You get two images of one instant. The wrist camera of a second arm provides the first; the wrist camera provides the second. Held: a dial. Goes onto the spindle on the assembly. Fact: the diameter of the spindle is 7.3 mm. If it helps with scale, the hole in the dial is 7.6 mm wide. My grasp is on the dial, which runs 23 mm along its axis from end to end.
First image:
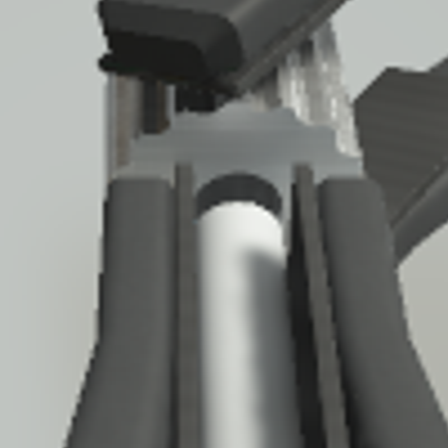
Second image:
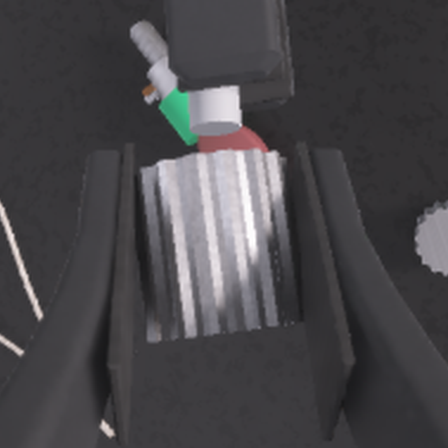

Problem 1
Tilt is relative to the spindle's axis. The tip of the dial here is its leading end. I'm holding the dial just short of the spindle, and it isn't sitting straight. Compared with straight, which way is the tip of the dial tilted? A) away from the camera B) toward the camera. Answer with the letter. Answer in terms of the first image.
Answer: A
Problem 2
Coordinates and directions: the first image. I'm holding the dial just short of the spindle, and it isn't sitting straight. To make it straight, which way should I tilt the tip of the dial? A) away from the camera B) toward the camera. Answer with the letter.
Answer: B
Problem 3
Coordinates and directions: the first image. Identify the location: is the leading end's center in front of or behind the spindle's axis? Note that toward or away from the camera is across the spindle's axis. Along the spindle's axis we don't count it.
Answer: Behind
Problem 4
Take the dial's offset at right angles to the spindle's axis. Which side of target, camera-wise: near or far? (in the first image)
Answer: Far.
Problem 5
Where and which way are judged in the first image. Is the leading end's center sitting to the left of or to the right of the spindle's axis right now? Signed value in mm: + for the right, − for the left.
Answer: 0
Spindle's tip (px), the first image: (236, 238)
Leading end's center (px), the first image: (237, 207)
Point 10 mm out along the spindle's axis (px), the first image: (232, 166)
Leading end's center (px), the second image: (207, 171)
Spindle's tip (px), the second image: (215, 128)
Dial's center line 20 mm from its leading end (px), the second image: (226, 313)
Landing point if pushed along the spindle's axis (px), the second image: (205, 129)
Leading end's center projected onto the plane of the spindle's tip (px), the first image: (240, 253)
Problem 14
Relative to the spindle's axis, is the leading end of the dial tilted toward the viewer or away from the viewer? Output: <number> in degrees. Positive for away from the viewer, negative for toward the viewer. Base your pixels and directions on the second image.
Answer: -1
